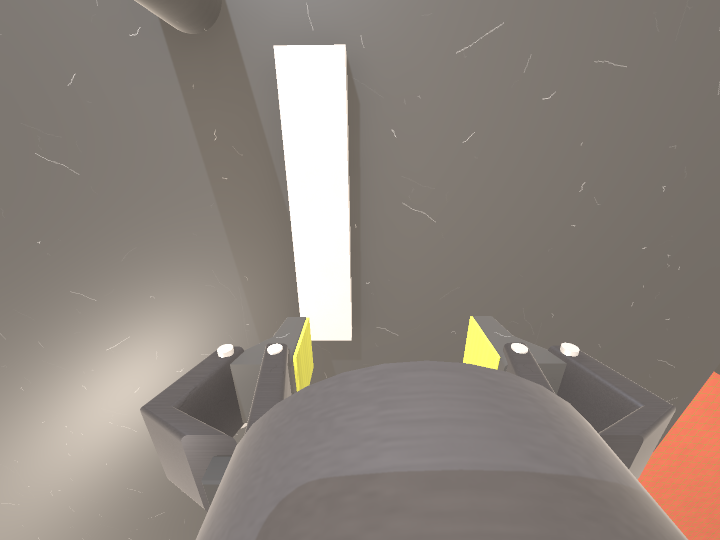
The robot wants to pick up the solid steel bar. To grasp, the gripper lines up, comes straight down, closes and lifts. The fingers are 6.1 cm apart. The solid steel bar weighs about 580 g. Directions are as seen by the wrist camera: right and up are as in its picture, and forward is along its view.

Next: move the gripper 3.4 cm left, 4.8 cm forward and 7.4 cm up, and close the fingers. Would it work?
Yes

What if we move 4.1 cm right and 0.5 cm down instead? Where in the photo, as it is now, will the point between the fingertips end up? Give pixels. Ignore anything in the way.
[491, 356]

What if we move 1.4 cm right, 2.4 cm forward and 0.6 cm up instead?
[413, 317]
